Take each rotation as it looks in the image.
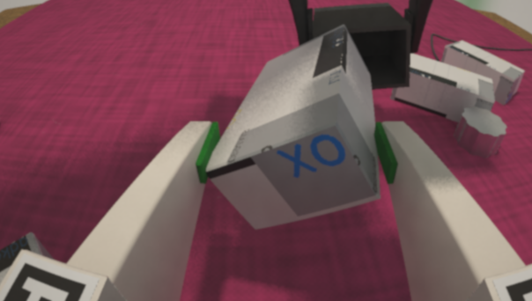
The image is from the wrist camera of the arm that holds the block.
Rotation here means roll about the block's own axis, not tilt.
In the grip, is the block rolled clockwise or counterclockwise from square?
counterclockwise
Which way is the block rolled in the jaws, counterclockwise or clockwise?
counterclockwise
